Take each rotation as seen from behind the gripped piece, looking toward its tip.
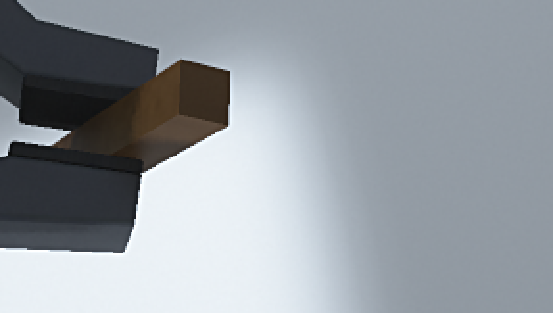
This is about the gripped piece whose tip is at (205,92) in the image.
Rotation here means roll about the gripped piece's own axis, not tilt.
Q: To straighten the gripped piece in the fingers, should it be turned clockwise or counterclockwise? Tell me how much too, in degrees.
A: Counterclockwise, 5°
